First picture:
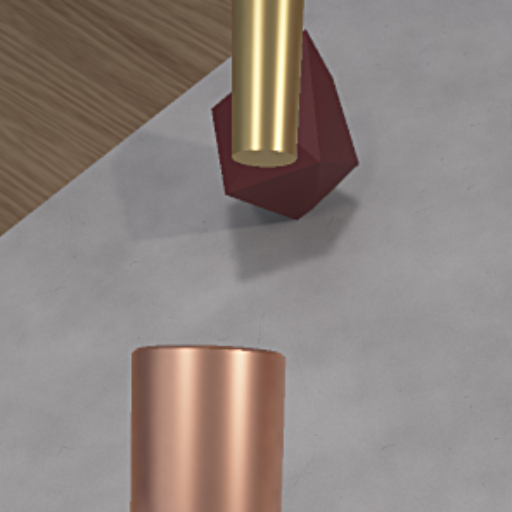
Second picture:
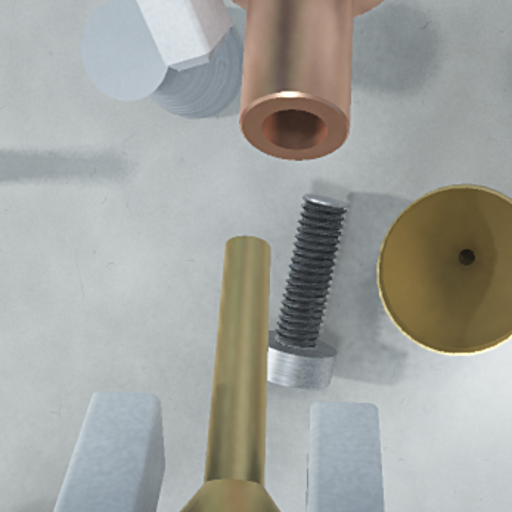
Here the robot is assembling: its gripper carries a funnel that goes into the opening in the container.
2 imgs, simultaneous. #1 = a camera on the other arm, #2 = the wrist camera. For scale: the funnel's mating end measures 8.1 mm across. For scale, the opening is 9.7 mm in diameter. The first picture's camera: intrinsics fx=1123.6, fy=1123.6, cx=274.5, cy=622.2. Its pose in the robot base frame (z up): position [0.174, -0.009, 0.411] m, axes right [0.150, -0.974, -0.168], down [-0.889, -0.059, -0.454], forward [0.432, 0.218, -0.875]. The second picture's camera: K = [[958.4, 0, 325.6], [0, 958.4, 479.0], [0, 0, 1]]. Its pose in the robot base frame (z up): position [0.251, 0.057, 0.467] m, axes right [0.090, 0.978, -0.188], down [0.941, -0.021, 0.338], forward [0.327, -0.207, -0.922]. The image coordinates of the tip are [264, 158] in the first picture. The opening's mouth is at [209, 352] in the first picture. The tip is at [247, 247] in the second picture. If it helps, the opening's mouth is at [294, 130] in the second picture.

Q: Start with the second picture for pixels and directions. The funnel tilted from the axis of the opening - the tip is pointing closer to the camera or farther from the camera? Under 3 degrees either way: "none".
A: none
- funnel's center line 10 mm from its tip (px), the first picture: [266, 52]
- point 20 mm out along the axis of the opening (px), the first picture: [213, 152]
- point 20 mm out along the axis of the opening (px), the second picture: [288, 254]
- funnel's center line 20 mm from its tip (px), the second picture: [240, 380]
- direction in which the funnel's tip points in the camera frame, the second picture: [0.03, -0.97, 0.25]
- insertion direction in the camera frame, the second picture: [0.03, -0.97, 0.25]
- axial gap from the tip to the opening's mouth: 19.0 mm
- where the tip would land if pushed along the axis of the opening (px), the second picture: [254, 129]
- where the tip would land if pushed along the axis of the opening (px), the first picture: [259, 351]
